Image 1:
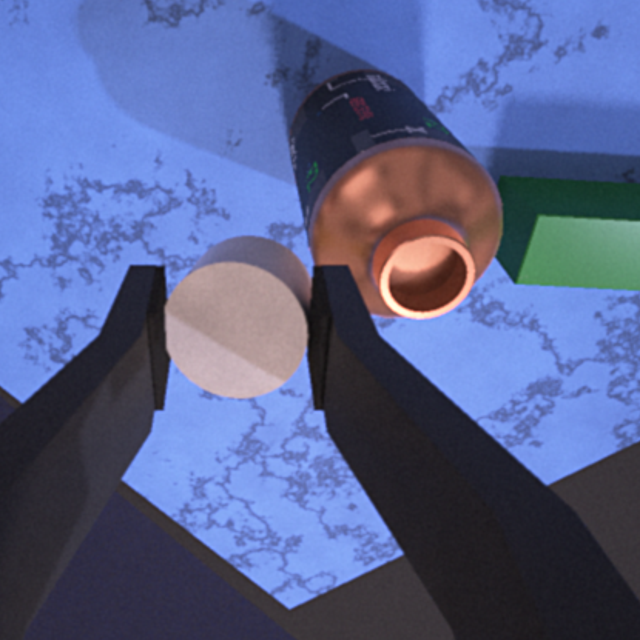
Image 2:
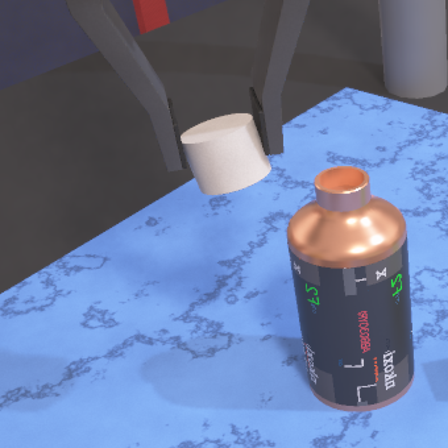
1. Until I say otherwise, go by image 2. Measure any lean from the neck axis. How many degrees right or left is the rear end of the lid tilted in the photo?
11° left.
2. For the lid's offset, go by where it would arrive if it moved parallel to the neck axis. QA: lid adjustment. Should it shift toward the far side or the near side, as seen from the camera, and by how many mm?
Far side, 6 mm
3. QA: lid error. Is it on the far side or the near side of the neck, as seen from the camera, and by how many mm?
Near side, 6 mm
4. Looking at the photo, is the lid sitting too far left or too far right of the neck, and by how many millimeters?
Too far left, 44 mm
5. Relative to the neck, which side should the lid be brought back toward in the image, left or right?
Right
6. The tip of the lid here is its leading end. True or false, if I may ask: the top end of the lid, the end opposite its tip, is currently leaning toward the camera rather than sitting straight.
False
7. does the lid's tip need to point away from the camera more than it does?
yes
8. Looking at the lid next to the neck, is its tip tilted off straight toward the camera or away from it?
Its tip is tilted off toward the camera.
